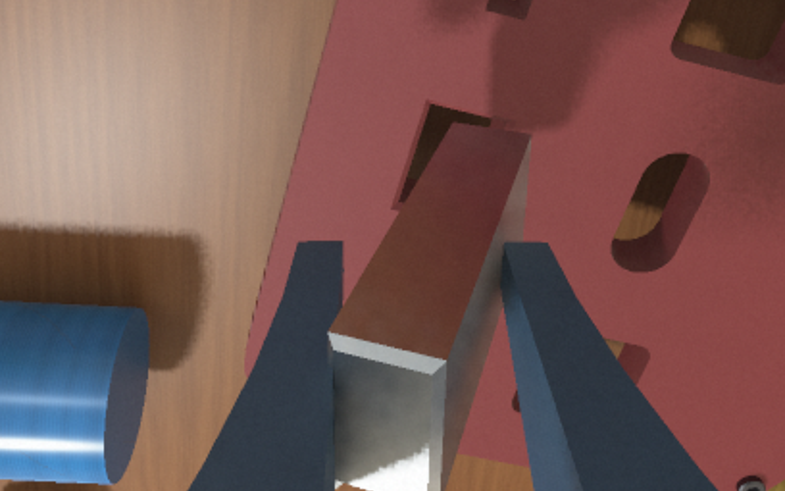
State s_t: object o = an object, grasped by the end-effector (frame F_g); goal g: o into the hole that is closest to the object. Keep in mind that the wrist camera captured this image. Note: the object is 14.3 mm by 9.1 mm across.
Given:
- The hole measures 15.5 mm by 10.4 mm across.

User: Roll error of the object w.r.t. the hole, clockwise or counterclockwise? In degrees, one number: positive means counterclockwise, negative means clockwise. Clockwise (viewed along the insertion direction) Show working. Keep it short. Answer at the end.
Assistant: Across its tip, its midline runs from [458, 174] to [521, 185]
Matched to the hole, that would run from [460, 167] to [519, 192]
So it's rolled about 15° counterclockwise
=> 15
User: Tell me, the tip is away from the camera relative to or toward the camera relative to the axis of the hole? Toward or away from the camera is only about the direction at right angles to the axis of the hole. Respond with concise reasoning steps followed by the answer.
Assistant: Tip at [489, 179], hole at [451, 166]
Gap along the axis ≈ 11.2 mm
Pushed straight in, it lands at [478, 134]
Its miss has a component of 26.7 px toward the camera
Scale that way ≈ 6.6 px/mm
Offset = 26.7 / 6.6 = 4.0 mm
=> Toward
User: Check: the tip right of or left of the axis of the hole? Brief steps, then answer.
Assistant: Tip at [489, 179], hole at [451, 166]
Gap along the axis ≈ 11.2 mm
Pushed straight in, it lands at [478, 134]
Its miss has a component of 32.5 px right
Scale that way ≈ 7.62 px/mm
Offset = 32.5 / 7.62 = 4.3 mm
=> Right
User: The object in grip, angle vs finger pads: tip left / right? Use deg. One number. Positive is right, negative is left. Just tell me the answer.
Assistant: 19
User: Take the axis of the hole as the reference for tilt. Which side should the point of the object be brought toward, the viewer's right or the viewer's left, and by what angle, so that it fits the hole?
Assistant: The viewer's left, 18°
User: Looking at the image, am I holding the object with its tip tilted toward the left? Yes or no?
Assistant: No
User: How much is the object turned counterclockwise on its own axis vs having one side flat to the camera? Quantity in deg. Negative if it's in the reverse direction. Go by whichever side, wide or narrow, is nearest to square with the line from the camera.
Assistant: 17
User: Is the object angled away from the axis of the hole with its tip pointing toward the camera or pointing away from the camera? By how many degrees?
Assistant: 7° away
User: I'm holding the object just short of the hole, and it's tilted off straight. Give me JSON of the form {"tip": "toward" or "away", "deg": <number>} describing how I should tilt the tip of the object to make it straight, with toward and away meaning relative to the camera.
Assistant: {"tip": "toward", "deg": 7}
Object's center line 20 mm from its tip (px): [447, 276]
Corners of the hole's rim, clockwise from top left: [431, 106], [507, 125], [471, 222], [398, 205]
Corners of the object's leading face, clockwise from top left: [461, 126], [525, 136], [517, 231], [456, 220]
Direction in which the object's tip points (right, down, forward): [0.32, -0.33, 0.89]
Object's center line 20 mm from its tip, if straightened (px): [516, 291]
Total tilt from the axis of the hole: 19°
